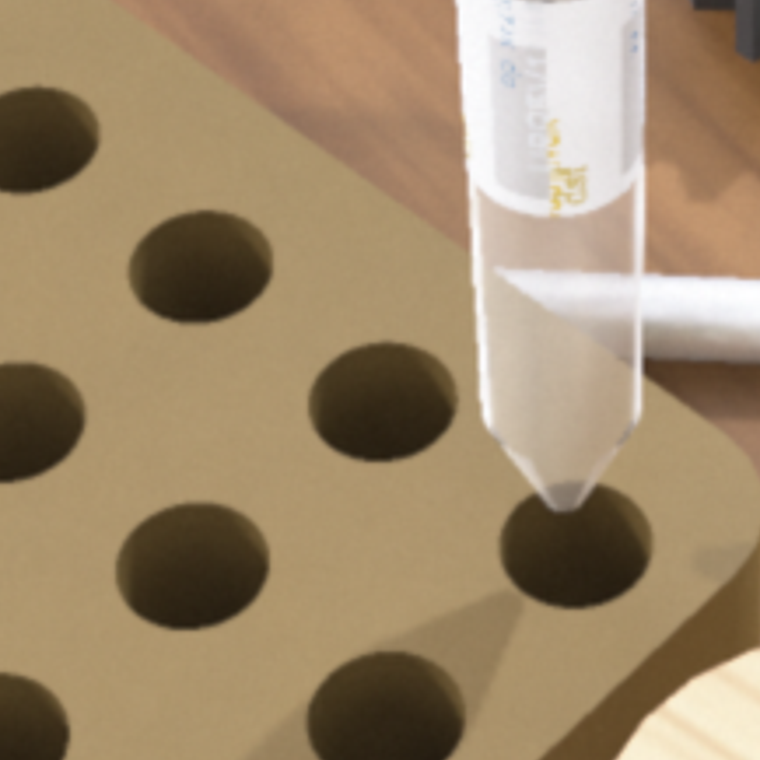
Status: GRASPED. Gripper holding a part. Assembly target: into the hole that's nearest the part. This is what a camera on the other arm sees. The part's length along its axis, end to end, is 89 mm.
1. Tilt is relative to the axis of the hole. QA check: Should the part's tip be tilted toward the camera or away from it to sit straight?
The tip should be tilted 4° away from the camera.
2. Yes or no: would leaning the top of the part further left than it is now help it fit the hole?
yes
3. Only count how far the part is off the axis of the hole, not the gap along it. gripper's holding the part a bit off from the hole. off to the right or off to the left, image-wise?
to the left
